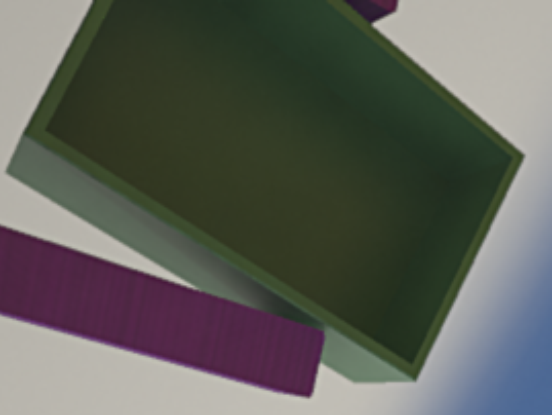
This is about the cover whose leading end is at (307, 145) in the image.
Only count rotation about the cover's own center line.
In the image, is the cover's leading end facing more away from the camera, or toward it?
toward
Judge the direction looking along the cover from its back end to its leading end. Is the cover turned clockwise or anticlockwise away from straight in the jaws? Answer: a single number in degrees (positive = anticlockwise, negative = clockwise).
15
